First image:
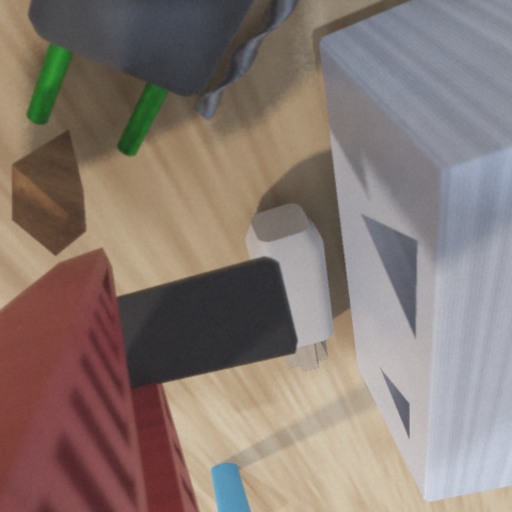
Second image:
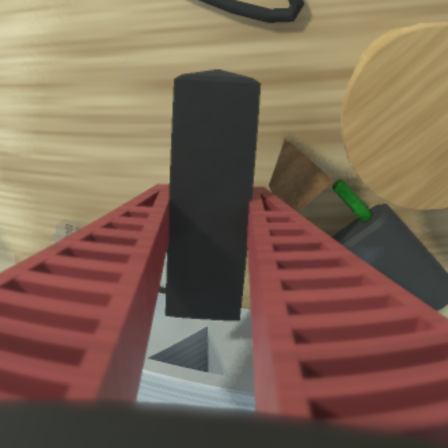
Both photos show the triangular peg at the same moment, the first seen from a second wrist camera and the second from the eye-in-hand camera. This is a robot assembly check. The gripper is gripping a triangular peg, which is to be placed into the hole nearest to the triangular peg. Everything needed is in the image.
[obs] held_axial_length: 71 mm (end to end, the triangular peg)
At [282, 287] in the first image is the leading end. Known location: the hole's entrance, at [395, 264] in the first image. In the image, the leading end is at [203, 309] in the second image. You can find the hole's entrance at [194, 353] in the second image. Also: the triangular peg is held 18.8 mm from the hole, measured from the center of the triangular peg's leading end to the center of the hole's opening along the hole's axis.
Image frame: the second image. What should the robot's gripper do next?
Swing the triangular peg's tail end 2 deg toward the viewer, pivoting on its leading end. Turn it 14 deg clockwise, as seen from its tail end. Shift the triangular peg 2.4 mm to the left. Then guide it straight in.
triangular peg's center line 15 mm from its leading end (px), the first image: [200, 308]
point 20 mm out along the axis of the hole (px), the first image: [279, 299]
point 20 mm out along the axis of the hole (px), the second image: [195, 306]
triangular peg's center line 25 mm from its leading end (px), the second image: [208, 238]
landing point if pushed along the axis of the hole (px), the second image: [202, 353]
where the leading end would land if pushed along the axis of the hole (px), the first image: [393, 253]
